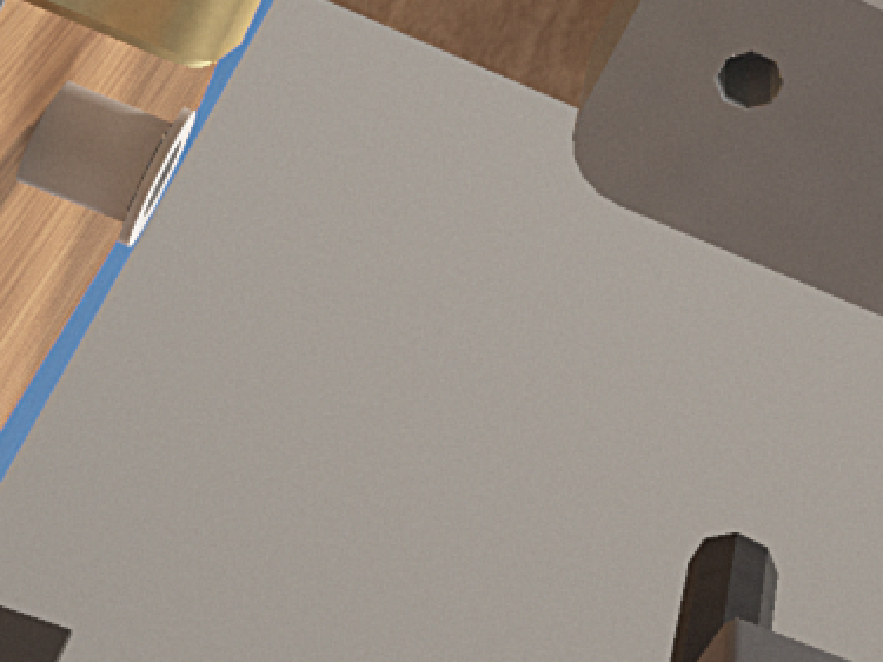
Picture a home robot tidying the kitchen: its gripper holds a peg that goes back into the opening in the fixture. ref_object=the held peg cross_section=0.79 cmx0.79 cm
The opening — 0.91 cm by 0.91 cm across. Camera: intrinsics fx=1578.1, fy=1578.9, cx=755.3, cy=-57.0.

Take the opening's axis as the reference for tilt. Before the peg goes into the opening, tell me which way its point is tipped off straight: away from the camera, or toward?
Away

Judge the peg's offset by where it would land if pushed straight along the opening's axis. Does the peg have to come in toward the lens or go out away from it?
out

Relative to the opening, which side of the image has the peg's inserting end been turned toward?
Right

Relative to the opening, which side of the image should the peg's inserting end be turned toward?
Left
